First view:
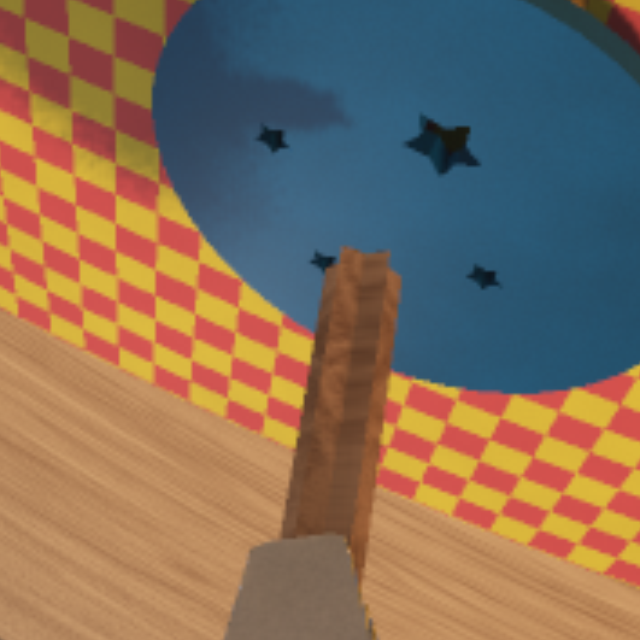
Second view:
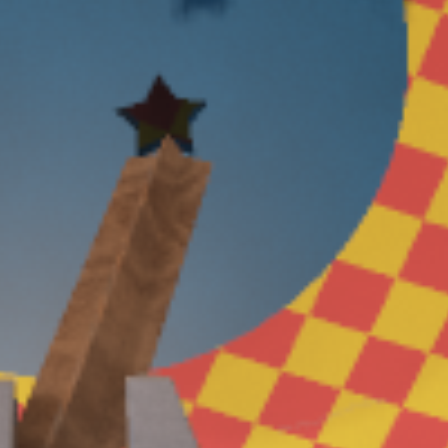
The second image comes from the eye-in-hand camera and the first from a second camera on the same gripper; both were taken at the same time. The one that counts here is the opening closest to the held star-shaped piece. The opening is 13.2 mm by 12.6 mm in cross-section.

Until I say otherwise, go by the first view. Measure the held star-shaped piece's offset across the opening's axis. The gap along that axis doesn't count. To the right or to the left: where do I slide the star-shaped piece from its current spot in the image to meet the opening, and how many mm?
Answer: To the right, 2.3 mm

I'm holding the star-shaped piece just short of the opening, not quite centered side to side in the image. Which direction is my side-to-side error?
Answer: Leftward.

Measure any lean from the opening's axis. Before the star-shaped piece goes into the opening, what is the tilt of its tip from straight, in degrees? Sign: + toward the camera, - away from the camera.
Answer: +2°

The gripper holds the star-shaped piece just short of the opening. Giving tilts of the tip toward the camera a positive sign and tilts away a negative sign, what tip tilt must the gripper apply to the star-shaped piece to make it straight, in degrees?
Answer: -2°

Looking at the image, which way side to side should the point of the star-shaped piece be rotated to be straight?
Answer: Right

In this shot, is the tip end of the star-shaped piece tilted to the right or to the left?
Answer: It's tilted to the left.
